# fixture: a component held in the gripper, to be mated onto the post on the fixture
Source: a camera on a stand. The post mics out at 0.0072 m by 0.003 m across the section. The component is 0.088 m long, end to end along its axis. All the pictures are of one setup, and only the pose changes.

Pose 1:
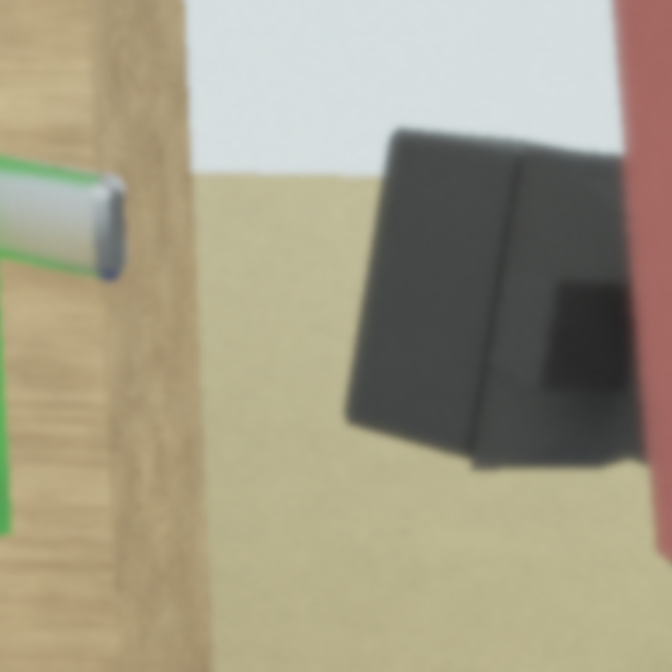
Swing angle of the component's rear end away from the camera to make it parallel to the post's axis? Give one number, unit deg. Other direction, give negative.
-2
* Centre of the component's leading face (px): (436, 279)
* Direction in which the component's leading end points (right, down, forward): [-0.70, -0.17, 0.70]

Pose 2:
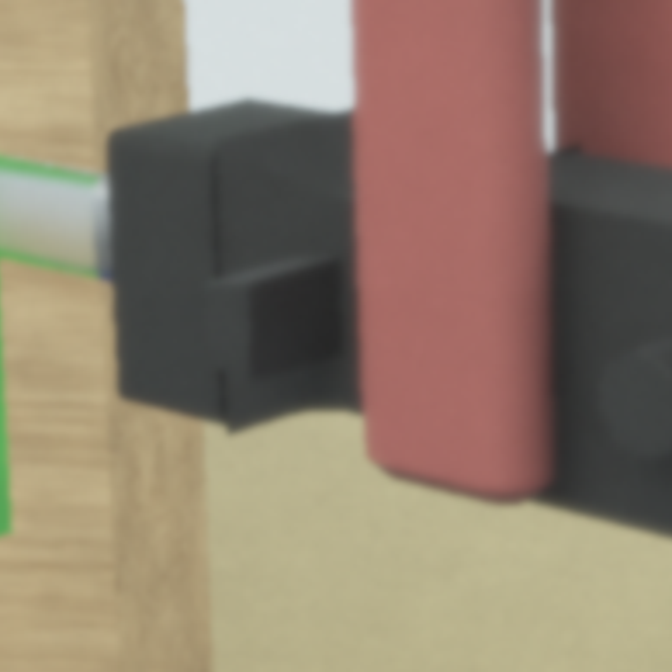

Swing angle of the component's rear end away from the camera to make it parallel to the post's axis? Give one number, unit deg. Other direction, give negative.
0
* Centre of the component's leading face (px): (185, 247)
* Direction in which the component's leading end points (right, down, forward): [-0.68, -0.14, 0.72]

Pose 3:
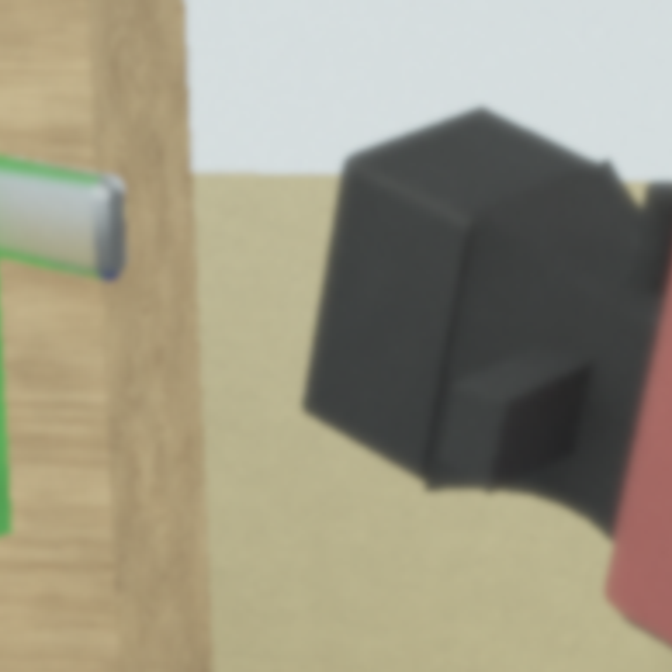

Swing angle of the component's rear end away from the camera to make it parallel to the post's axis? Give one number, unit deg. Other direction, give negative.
-9
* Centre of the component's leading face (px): (391, 257)
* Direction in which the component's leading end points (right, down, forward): [-0.71, -0.39, 0.58]

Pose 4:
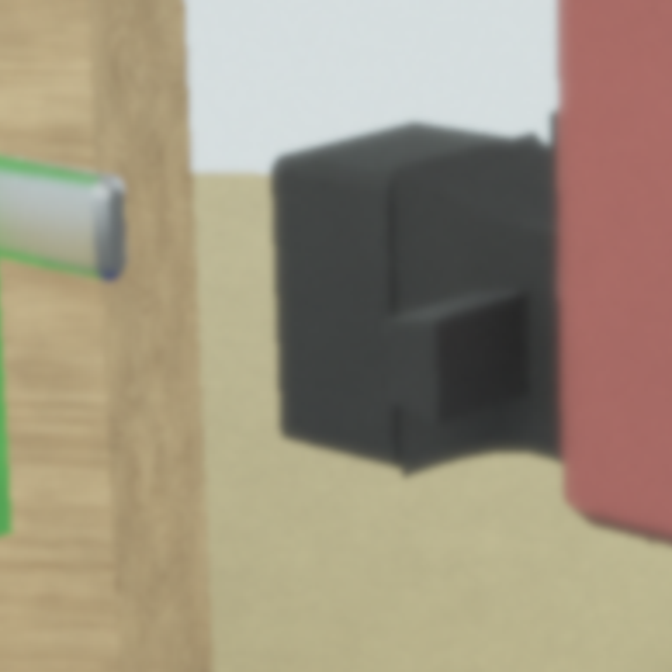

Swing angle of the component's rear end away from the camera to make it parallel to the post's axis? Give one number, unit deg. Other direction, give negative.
0
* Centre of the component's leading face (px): (348, 278)
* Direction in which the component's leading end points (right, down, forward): [-0.68, -0.14, 0.72]

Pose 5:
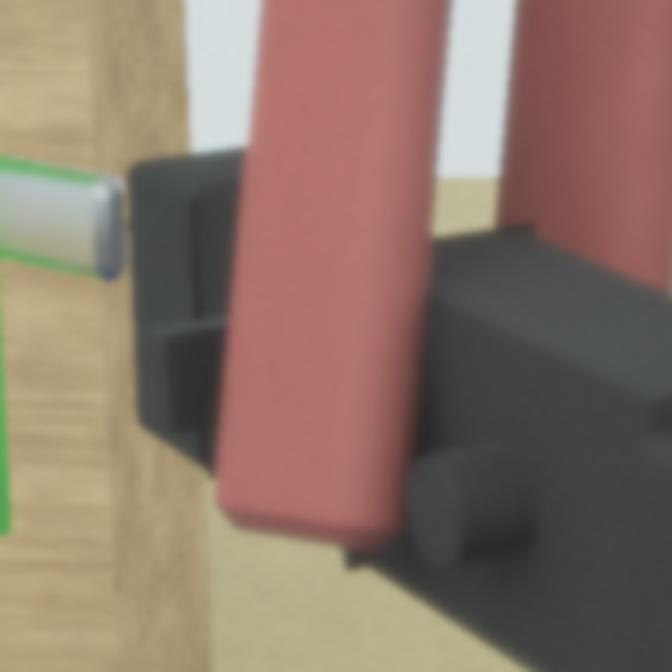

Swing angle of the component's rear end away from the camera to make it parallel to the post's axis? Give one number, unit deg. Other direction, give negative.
18
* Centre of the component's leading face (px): (226, 282)
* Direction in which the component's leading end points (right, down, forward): [-0.40, -0.21, 0.89]
